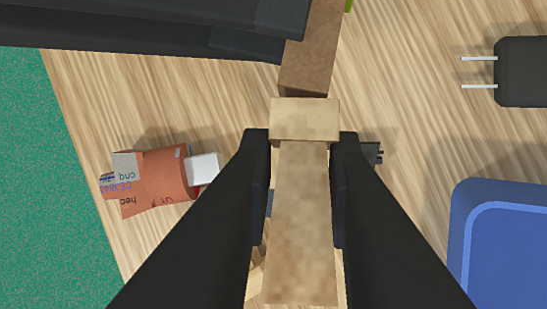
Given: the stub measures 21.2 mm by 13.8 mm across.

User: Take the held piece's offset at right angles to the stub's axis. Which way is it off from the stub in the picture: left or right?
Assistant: Right

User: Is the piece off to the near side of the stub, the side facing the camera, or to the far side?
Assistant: far

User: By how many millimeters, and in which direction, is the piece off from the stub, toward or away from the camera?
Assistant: 2.6 mm away from the camera

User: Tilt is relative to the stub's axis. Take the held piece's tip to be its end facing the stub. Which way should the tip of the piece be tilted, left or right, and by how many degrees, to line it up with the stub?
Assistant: Right, 9 degrees

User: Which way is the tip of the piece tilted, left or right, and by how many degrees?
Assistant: Left, 9 degrees

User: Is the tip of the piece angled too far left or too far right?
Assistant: Too far left
